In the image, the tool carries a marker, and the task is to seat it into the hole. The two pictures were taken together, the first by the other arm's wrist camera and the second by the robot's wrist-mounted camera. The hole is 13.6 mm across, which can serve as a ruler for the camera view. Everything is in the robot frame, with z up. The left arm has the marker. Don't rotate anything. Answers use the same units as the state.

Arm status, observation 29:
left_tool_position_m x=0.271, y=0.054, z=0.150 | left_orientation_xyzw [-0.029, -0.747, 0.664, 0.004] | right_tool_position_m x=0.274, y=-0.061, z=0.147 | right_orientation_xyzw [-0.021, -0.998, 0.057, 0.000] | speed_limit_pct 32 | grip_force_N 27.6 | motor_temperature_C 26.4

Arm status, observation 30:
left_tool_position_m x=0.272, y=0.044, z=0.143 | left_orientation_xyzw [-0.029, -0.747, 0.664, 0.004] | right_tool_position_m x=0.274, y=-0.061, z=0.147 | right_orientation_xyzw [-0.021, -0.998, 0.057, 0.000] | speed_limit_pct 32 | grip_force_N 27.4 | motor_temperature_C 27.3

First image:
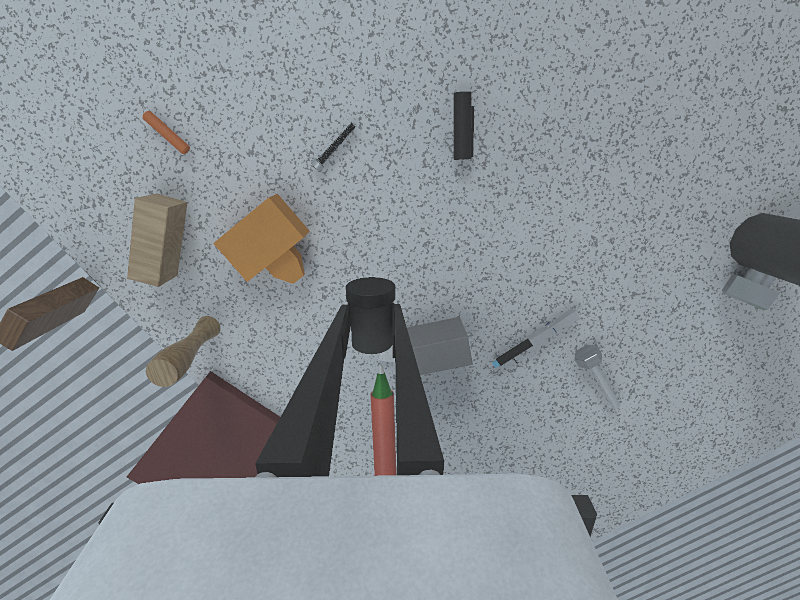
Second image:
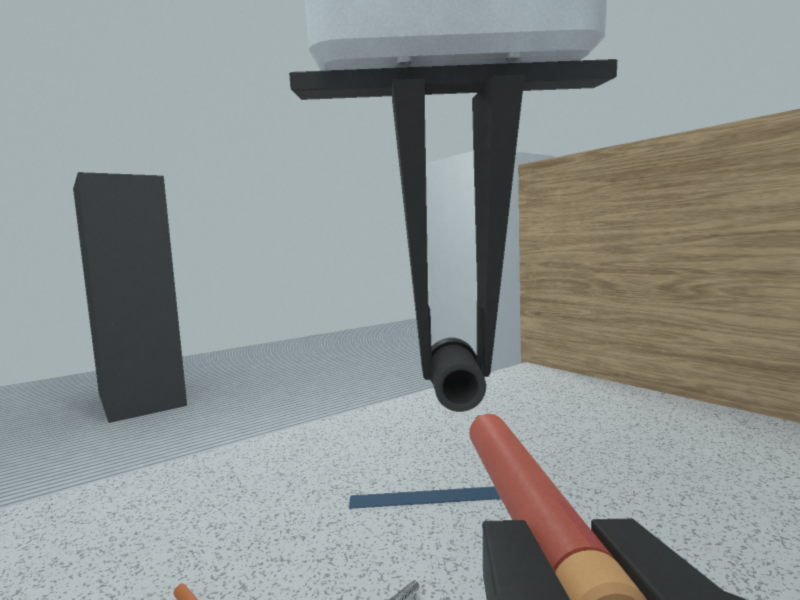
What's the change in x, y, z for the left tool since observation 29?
x=0.001, y=-0.010, z=-0.007
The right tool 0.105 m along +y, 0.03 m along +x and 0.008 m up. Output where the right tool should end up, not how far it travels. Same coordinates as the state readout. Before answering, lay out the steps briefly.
Now at x=0.274, y=-0.061, z=0.147
Move by x=0.030, y=0.105, z=0.008
x: 0.274 + 0.030 = 0.304
y: -0.061 + 0.105 = 0.044
z: 0.147 + 0.008 = 0.155
Answer: x=0.304, y=0.044, z=0.155
